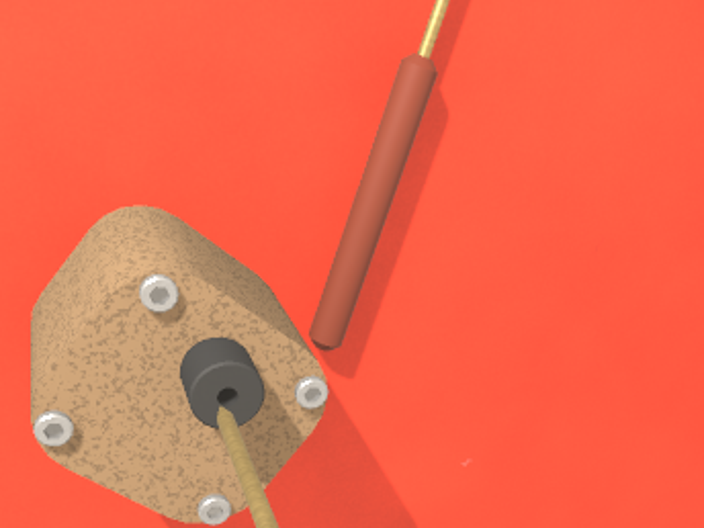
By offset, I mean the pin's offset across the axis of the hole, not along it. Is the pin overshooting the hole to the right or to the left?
left
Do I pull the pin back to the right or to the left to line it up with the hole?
right
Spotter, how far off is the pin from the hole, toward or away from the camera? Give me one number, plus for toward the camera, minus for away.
+2.0 mm
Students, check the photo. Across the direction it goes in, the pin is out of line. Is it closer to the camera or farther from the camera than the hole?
Closer
